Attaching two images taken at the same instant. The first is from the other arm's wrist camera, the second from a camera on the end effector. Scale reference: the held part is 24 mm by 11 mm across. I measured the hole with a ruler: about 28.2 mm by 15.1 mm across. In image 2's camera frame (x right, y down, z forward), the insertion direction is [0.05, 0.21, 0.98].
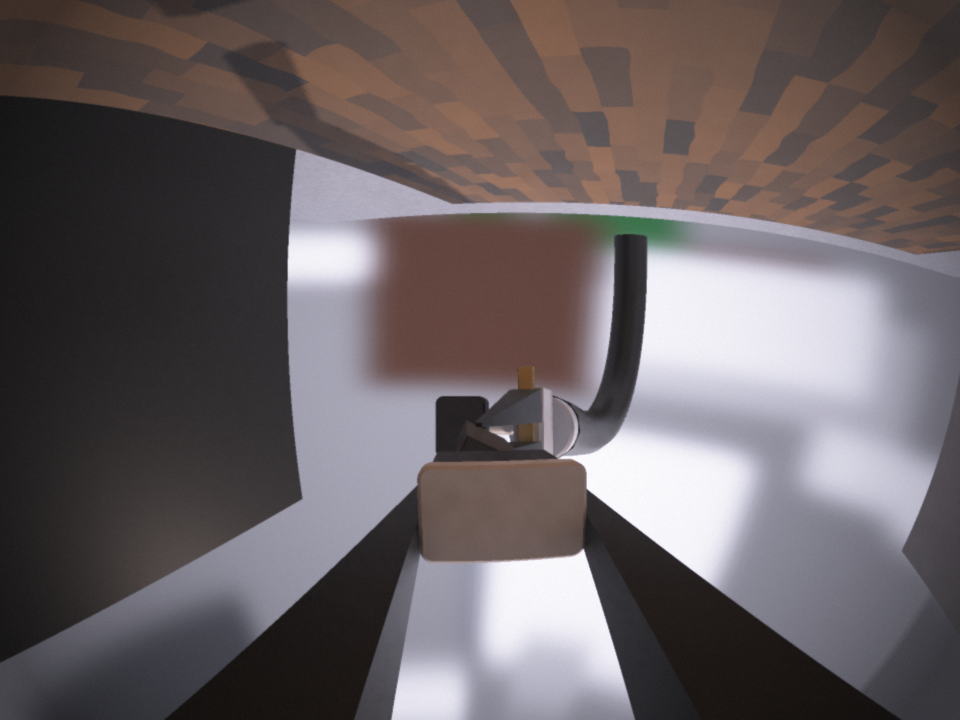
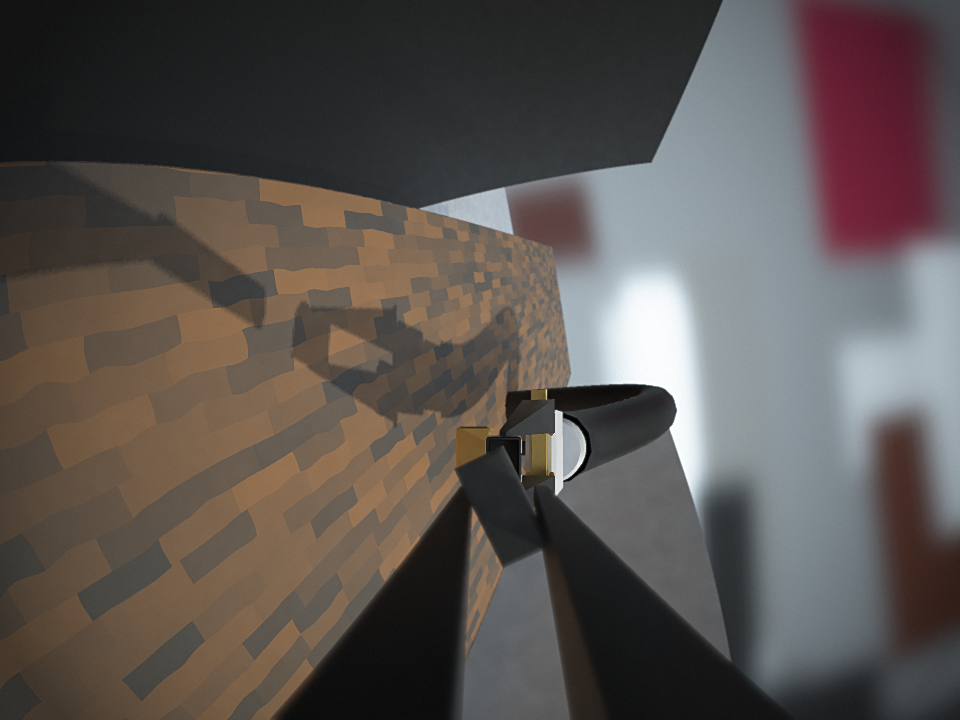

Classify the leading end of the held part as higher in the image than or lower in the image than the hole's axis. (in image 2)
lower
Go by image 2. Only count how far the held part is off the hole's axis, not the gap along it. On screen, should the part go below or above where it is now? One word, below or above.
above
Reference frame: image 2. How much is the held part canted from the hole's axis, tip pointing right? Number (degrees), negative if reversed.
1
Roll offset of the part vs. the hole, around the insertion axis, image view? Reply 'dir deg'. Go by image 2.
ccw 26
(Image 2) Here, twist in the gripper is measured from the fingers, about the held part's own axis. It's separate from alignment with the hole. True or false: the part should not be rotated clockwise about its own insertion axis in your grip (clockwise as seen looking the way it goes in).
False
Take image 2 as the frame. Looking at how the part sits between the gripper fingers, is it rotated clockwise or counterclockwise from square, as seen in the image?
Counterclockwise
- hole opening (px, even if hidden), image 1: [491, 481]
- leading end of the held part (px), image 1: [491, 463]
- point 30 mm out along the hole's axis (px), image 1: [485, 464]
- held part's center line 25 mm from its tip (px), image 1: [487, 453]
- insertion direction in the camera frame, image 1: [0.04, -0.09, -0.99]
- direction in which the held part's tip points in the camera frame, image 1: [0.04, -0.08, -1.00]
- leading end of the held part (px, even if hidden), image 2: [503, 476]
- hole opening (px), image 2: [503, 467]
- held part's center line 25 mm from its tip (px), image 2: [503, 482]
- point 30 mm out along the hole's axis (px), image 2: [503, 471]
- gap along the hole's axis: 31.4 mm
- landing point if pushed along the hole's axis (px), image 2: [503, 472]
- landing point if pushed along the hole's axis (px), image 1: [499, 481]
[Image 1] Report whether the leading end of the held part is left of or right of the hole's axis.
right
